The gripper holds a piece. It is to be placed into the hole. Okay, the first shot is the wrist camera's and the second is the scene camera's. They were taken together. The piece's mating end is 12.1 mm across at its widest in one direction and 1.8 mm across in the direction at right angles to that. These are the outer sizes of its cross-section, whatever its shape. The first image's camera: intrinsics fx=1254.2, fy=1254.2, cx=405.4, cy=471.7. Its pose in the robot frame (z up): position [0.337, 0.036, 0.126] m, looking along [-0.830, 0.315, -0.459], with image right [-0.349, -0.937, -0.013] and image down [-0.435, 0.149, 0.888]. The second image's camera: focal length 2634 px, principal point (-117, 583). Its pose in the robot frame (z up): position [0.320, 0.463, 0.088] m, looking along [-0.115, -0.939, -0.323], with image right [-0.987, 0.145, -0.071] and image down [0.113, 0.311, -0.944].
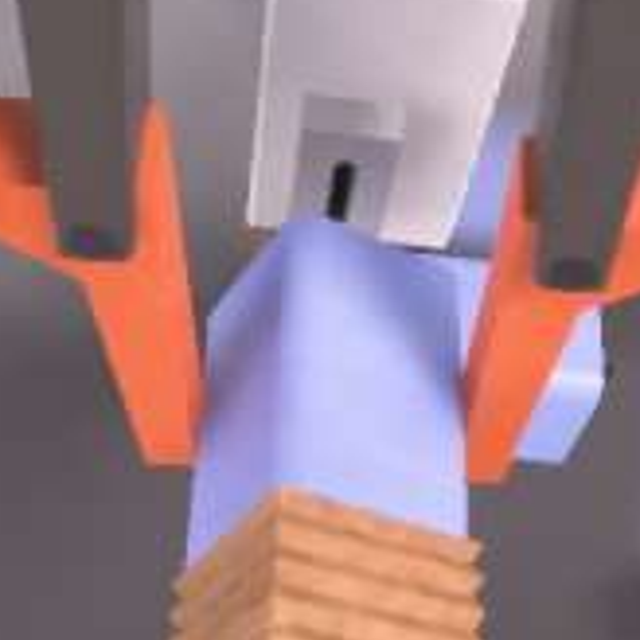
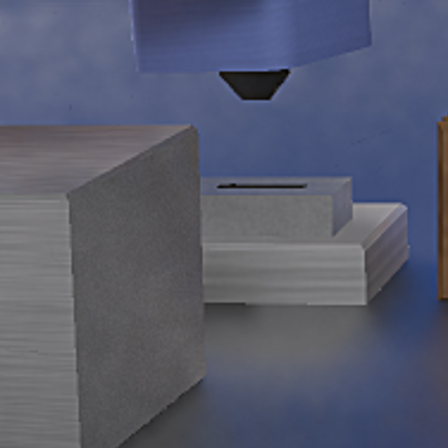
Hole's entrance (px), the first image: (340, 194)
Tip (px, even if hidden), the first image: (333, 267)
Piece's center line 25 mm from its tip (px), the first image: (327, 429)
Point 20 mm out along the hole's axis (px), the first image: (334, 316)
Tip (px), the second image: (256, 99)
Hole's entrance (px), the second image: (262, 186)
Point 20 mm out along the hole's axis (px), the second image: (258, 47)
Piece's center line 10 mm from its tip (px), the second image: (250, 29)
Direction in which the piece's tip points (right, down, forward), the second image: [0.12, 0.95, 0.30]
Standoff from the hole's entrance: 12.7 mm
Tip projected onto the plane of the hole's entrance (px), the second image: (258, 187)
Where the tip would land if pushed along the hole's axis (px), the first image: (336, 191)
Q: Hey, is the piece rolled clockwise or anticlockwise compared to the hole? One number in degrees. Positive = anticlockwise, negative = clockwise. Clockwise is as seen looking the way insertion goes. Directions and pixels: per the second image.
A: -22
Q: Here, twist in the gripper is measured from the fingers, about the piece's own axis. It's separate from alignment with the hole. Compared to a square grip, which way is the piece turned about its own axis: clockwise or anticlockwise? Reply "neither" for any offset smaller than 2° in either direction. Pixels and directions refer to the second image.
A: Clockwise
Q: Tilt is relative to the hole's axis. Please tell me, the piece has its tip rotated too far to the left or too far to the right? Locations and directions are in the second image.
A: Too far to the right.
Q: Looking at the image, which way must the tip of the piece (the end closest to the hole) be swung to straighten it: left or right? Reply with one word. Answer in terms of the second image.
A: left
